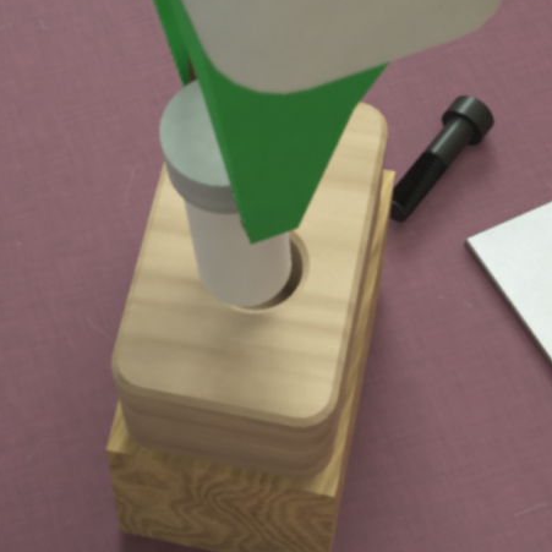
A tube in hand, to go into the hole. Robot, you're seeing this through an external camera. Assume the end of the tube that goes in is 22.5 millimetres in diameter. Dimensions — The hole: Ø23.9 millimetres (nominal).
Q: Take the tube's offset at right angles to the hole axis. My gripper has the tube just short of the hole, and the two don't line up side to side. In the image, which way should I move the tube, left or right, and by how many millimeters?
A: Right, 2.7 mm

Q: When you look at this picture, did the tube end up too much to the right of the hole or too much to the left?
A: left

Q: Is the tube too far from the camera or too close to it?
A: Too close to the camera, by 7.1 mm.

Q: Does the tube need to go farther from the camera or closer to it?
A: Farther from the camera, by 7.1 mm.

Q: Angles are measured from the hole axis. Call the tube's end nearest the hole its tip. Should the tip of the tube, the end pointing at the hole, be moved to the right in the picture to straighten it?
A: No

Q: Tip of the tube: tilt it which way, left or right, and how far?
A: 2.4° to the left
